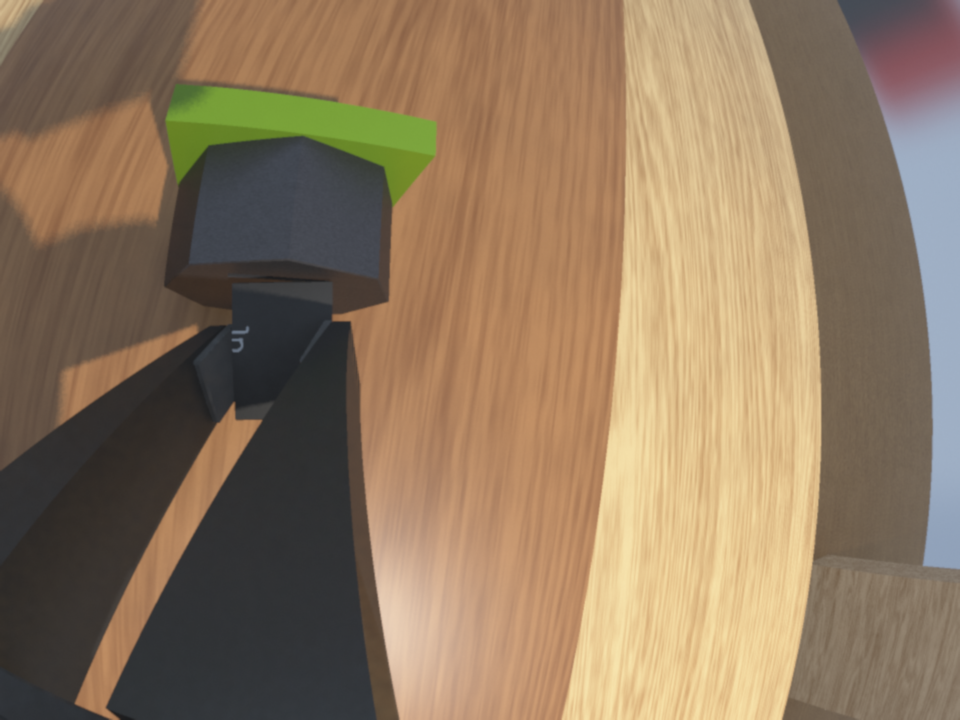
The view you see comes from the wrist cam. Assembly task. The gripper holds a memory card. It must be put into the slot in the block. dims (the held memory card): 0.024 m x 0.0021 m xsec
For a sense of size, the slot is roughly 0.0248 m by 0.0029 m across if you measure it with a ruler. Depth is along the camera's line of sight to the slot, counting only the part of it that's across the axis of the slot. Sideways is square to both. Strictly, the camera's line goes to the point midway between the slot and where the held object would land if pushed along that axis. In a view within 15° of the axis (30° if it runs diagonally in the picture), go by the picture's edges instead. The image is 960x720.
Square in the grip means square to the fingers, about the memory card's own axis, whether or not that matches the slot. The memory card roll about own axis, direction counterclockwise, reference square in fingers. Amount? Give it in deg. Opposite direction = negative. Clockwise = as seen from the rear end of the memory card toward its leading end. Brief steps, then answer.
Across its leading end, its midline runs from [233, 283] to [332, 281]
Square in the fingers, that would run from [238, 285] to [330, 279]
So it's rolled about 18° clockwise
=> -18
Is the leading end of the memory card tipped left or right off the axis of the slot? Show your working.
Leading end at [282, 282]
20 mm back along its center line: [282, 367]
If it were straight, that would be at [277, 367]
The difference has a component of 5.1 px right
At about 4.22 px/mm, that's 5.1 / 4.22 = 1.2 mm
Its rear end leans asin(1.2 / 20) = 3° that way, so its leading end points left
=> Left
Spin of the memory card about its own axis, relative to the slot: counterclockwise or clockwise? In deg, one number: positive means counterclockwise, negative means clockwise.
9
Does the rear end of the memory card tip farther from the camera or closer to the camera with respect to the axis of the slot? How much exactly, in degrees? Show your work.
If it were straight, the memory card would be seen about 75° from end-on
It's seen about 83° from end-on
Its rear end leans 83 - 75 = 8° farther from the camera, so its leading end points closer to the camera
=> Farther, 8 degrees
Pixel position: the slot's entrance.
[278, 278]
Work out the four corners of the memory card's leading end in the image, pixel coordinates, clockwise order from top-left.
[232, 282], [332, 281], [332, 282], [233, 283]
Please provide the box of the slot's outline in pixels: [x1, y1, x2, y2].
[227, 273, 329, 283]
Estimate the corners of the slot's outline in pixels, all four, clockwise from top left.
[227, 273], [329, 280], [327, 283], [228, 276]
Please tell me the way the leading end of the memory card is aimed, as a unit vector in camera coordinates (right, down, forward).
[-0.01, -1.00, -0.04]
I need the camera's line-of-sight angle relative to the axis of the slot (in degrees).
75 degrees
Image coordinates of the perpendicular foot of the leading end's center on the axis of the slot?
[278, 283]
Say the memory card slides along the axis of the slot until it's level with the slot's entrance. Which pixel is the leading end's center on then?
[282, 276]
